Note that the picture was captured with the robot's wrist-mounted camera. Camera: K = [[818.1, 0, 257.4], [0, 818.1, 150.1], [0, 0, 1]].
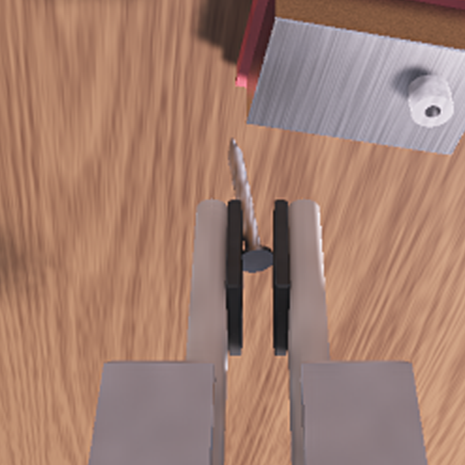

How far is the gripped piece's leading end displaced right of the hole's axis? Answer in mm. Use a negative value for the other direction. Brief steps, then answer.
Tip at (231, 138), hole at (432, 111)
Gap along the axis ≈ 6.7 mm
Pushed straight in, it lands at (232, 116)
Its miss has a component of 199.7 px left
Scale that way ≈ 4.73 px/mm
Offset = 199.7 / 4.73 = 42.2 mm
Final answer: -42.2
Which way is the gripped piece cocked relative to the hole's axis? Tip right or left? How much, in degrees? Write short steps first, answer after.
Tip at (231, 138)
30 mm back along its center line: (254, 253)
If it were straight, that would be at (228, 255)
The difference has a component of 25.9 px right
At about 5.47 px/mm, that's 25.9 / 5.47 = 4.7 mm
Its rear end leans asin(4.7 / 30) = 9° that way, so its tip points left
Final answer: left, 9 degrees
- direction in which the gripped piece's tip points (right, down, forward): [-0.16, -0.71, 0.69]
